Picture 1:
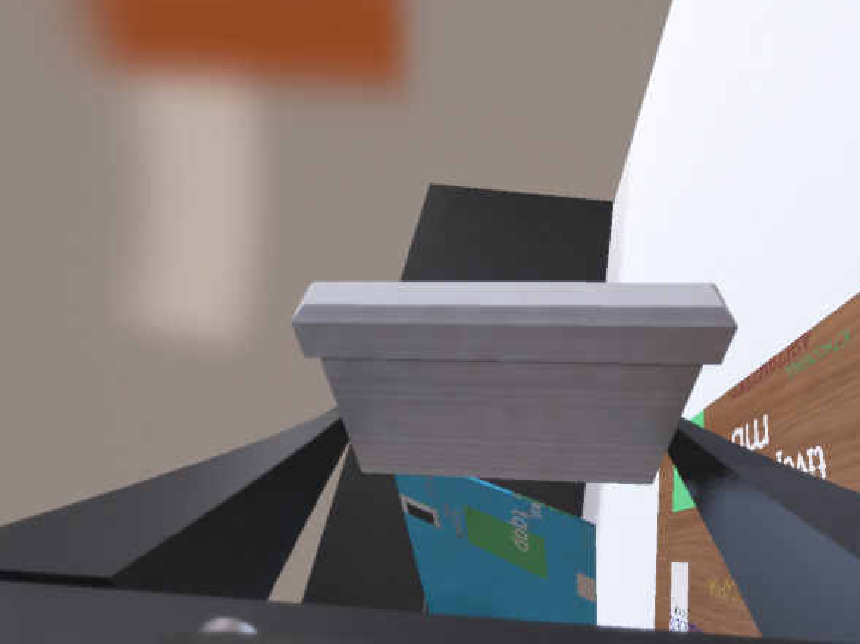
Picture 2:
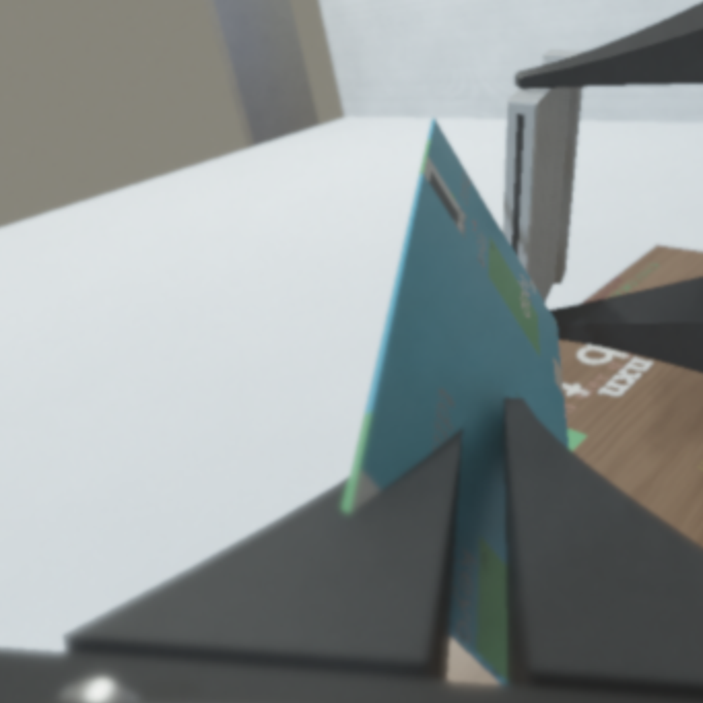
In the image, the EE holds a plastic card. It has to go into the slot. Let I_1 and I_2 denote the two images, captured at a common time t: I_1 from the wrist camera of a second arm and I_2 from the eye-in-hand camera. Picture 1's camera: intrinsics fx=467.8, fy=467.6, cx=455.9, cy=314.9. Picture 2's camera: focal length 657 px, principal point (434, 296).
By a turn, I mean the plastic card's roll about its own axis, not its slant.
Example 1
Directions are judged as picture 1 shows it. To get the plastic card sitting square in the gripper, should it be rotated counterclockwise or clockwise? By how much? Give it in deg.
Counterclockwise, 29 degrees
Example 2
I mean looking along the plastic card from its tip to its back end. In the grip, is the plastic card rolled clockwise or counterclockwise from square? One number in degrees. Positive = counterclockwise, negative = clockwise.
-29
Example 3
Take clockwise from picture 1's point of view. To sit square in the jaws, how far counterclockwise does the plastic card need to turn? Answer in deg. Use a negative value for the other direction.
29
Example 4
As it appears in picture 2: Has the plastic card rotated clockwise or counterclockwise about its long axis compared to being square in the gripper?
Counterclockwise
